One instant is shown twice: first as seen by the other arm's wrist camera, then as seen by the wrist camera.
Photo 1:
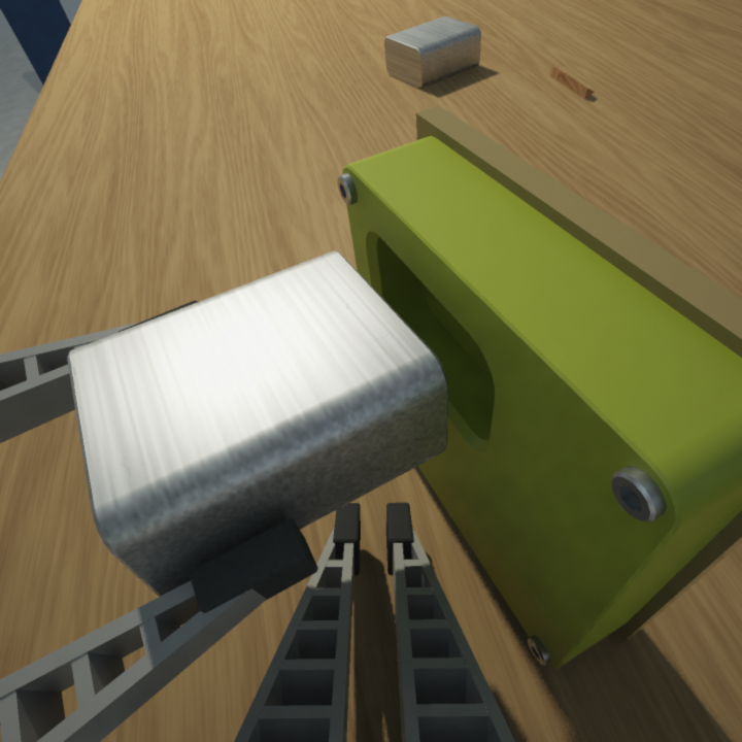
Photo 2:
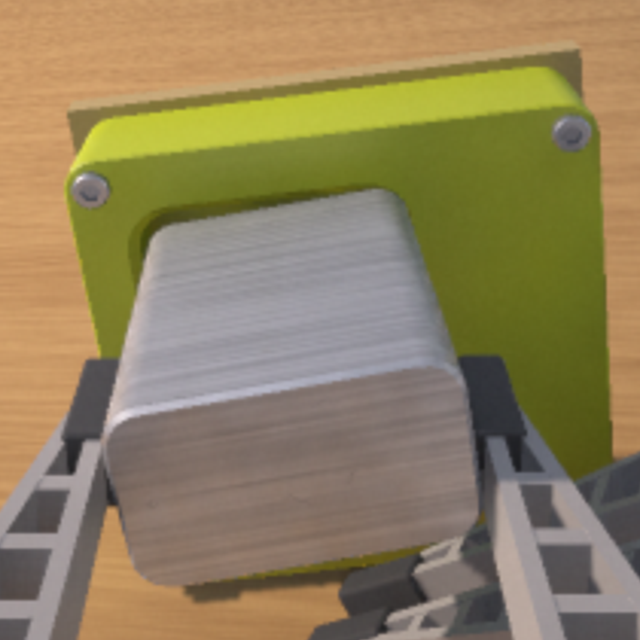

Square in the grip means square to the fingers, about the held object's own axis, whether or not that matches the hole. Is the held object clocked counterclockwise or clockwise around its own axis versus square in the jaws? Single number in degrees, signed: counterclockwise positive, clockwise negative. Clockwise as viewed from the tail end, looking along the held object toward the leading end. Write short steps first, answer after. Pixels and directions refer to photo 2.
Across its leading end, its midline runs from (162, 296) to (410, 253)
Square in the fingers, that would run from (160, 277) to (411, 273)
So it's rolled about 10° counterclockwise
=> 10

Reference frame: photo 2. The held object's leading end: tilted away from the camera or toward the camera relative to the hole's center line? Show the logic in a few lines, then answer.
If it were straight, the held object would be seen about 29° from end-on
It's seen about 27° from end-on
Its tail end leans 29 - 27 = 2° toward the camera, so its leading end points away from the camera
=> Away

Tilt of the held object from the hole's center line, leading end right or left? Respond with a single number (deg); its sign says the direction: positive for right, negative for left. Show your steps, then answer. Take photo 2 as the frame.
Leading end at (286, 275)
50 mm back along its center line: (294, 445)
If it were straight, that would be at (281, 458)
The difference has a component of 11.9 px right
At about 7.48 px/mm, that's 11.9 / 7.48 = 1.6 mm
Its tail end leans asin(1.6 / 50) = 2° that way, so its leading end points left
=> -2

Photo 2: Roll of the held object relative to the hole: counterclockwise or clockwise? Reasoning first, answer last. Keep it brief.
Across its leading end, its midline runs from (162, 296) to (410, 253)
Matched to the hole, that would run from (161, 291) to (410, 258)
So it's rolled about 3° counterclockwise
=> Counterclockwise

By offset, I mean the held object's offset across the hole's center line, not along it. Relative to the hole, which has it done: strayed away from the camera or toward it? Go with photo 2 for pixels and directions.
toward

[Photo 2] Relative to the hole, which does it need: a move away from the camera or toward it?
away
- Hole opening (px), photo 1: (422, 338)
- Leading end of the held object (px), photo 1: (387, 346)
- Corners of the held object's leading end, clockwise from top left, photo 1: (333, 245), (448, 368), (447, 456), (348, 331)
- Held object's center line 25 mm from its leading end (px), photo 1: (278, 395)
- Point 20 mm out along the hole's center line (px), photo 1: (343, 374)
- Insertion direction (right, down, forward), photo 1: [0.89, -0.40, 0.23]
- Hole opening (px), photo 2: (276, 278)
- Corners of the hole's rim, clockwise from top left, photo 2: (131, 220), (399, 189), (415, 334), (159, 363)
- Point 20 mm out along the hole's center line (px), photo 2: (273, 336)
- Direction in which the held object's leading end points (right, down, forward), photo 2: [-0.04, -0.27, 0.96]
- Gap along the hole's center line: 9.8 mm
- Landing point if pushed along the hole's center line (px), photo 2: (286, 249)
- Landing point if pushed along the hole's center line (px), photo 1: (427, 328)

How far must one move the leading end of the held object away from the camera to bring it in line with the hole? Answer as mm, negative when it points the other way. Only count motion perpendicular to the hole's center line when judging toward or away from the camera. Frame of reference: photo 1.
6.3
